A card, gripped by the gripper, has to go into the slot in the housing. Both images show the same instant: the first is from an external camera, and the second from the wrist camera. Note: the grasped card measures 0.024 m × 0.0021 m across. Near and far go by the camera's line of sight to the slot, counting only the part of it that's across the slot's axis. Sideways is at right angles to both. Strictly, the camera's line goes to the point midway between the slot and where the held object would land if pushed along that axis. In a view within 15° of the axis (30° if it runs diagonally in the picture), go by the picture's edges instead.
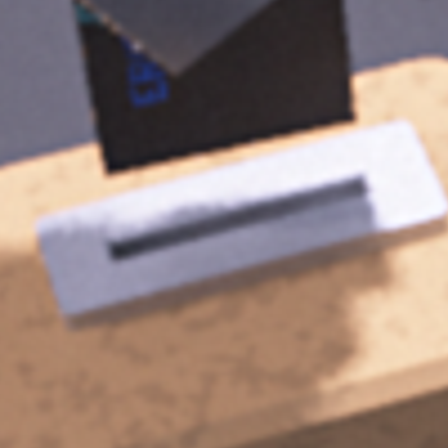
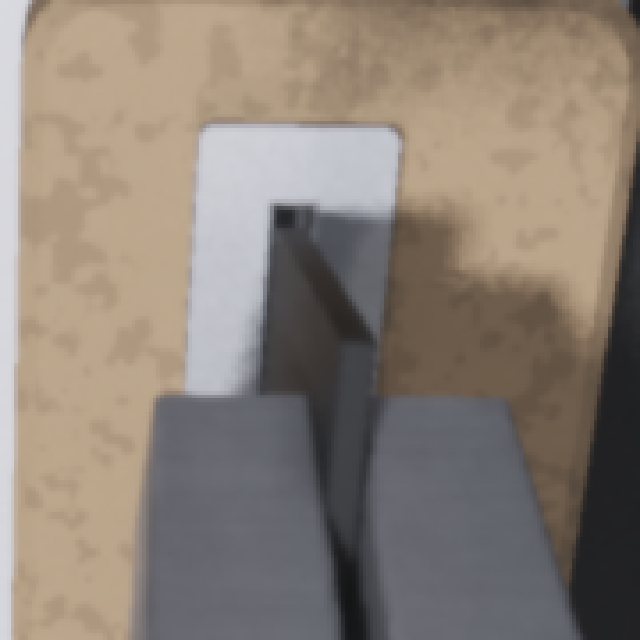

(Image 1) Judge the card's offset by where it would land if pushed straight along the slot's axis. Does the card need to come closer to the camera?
Yes.

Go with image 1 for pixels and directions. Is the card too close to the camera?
No.

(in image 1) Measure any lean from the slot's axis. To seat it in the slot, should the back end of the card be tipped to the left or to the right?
left

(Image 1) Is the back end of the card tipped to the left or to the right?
right
